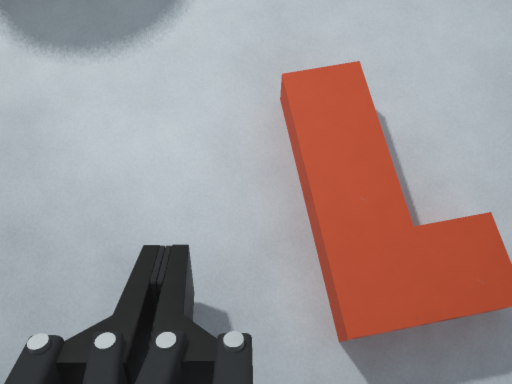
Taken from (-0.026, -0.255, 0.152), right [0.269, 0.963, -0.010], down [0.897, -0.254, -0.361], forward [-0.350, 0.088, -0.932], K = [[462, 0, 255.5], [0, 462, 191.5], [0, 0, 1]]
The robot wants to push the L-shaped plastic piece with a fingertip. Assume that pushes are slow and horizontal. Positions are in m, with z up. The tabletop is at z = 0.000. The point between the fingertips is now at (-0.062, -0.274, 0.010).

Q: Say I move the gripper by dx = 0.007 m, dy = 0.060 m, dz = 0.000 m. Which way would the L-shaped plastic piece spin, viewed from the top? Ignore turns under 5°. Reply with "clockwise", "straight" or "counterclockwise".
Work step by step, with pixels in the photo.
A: The push goes from (169, 270) to (360, 239).
In the photo, it goes mostly right.
The center of mass is at (371, 208).
The push's line passes below the center of mass.
Pushing right, below the center of mass, turns it counterclockwise.
Answer: counterclockwise

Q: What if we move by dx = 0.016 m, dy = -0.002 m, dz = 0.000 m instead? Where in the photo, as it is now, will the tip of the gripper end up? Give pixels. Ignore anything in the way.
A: (174, 324)

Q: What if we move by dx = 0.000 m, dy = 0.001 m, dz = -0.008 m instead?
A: (177, 274)

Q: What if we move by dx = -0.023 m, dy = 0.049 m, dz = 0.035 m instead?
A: (309, 109)

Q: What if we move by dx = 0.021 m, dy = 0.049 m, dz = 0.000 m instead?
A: (343, 293)
